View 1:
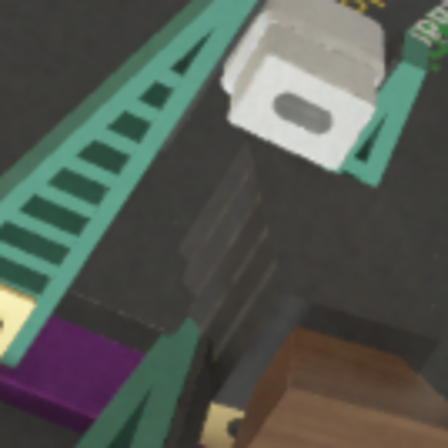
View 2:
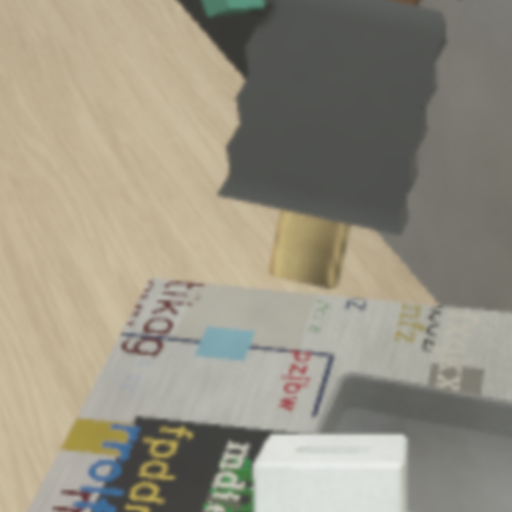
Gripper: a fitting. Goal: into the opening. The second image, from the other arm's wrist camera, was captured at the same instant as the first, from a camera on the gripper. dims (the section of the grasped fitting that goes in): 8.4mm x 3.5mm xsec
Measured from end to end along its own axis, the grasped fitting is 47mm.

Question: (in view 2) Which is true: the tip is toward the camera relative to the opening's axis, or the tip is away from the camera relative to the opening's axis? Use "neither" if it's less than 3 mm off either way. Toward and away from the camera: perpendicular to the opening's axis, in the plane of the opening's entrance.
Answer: neither

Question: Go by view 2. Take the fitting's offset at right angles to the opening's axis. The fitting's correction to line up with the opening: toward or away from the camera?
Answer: Toward

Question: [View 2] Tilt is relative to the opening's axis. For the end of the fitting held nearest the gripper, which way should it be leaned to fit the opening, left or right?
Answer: left

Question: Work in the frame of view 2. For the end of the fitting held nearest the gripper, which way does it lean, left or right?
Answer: right

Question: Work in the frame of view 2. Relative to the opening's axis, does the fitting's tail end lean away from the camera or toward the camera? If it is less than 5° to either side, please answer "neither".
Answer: neither

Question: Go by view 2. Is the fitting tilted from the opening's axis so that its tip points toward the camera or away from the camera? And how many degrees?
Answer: away, 2°

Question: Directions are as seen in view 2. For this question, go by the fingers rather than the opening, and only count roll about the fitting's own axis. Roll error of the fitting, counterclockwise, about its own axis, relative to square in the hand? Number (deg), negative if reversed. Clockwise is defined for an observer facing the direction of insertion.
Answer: -33

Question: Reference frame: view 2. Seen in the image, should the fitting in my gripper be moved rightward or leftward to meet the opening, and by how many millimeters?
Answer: Rightward, 3 mm

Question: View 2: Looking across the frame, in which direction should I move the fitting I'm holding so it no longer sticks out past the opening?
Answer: To the right.

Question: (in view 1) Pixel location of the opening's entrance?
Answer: x=303, y=113

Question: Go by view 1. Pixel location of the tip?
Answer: x=278, y=176

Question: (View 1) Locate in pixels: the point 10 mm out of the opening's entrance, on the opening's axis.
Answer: x=301, y=151

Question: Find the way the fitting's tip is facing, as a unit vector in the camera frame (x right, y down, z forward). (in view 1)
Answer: [-0.25, -0.45, 0.85]

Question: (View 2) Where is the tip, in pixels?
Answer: x=303, y=280

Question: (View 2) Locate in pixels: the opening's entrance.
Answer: x=333, y=448

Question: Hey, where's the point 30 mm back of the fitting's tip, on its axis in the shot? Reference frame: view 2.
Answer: x=356, y=22

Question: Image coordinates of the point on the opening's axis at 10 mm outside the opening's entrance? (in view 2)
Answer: x=332, y=363

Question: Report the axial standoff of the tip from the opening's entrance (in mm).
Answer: 19 mm

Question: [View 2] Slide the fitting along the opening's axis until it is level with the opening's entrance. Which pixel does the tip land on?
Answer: x=304, y=446

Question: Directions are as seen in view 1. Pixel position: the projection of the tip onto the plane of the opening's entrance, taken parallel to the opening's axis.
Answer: x=282, y=99
